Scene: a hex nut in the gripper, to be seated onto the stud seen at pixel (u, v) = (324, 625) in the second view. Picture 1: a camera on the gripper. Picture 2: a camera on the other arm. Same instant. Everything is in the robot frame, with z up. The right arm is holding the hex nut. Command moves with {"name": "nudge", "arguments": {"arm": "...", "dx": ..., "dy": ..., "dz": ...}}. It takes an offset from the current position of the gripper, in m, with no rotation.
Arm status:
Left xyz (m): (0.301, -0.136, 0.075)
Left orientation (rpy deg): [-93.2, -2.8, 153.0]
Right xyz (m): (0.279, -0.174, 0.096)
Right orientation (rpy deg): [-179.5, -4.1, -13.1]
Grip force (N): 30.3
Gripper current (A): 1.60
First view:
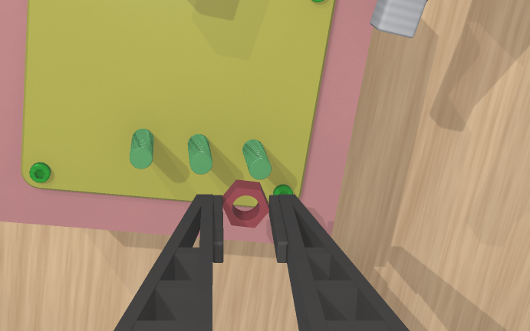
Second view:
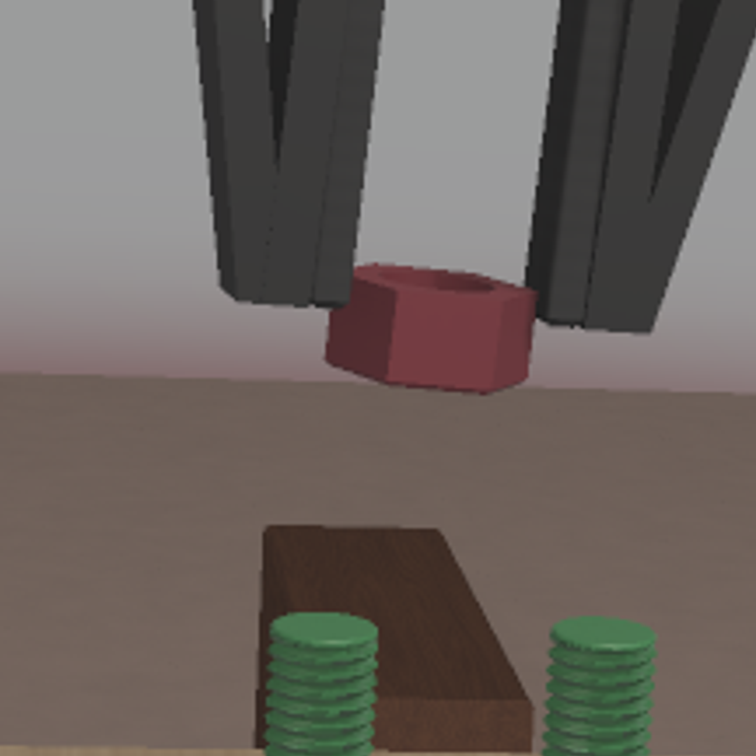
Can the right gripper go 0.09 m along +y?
{"name": "nudge", "arguments": {"arm": "right", "dx": 0.000, "dy": 0.090, "dz": 0.000}}
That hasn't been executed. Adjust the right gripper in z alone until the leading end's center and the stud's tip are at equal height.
{"name": "nudge", "arguments": {"arm": "right", "dx": 0.000, "dy": 0.000, "dz": -0.013}}
